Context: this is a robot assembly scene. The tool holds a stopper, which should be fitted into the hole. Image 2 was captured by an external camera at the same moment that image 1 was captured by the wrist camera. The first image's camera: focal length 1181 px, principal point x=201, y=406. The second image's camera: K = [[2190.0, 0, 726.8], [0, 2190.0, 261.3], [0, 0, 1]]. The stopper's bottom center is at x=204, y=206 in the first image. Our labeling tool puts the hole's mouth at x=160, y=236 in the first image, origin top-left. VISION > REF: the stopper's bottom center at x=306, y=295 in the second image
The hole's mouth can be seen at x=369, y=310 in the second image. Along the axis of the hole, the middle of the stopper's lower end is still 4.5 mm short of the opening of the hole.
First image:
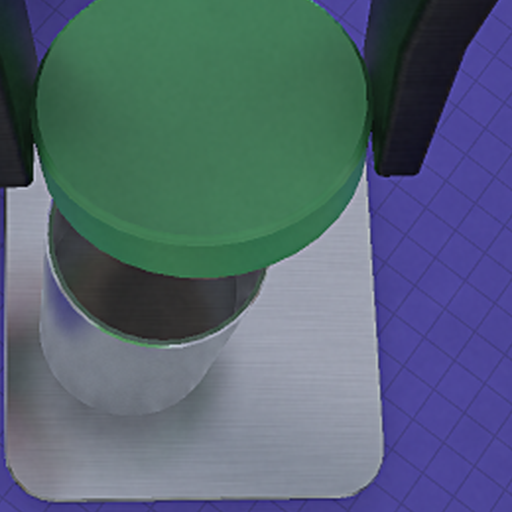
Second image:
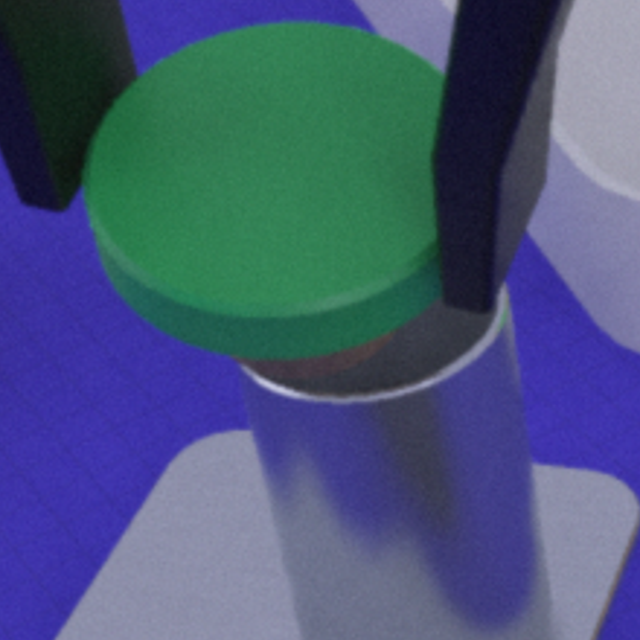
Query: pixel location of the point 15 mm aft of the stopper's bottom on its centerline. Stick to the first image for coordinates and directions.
x=202, y=147
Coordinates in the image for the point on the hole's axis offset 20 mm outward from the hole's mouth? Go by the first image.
x=176, y=189
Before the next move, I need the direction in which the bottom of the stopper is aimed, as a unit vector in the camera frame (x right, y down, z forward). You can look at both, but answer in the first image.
[0.02, 0.41, 0.91]
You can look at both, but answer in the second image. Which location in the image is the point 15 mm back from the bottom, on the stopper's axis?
x=294, y=220
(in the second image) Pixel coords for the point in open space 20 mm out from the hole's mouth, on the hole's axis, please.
x=345, y=183
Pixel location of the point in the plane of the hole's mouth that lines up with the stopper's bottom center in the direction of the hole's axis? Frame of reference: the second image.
x=312, y=322
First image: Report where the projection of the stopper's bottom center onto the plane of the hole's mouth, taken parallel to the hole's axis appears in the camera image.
x=200, y=216
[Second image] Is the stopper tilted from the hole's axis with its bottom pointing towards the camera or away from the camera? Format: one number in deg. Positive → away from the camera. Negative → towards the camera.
16
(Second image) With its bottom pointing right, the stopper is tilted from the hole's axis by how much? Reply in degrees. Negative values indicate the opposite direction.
-2
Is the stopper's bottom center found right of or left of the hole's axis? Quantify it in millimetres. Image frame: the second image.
7 mm left
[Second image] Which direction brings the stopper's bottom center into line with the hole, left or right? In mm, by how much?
7 mm right
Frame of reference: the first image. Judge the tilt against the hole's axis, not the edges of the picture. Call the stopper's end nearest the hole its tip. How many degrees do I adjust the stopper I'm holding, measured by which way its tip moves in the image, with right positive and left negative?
-13°
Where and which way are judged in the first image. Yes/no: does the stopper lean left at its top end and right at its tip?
yes
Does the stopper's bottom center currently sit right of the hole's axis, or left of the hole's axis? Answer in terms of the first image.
right
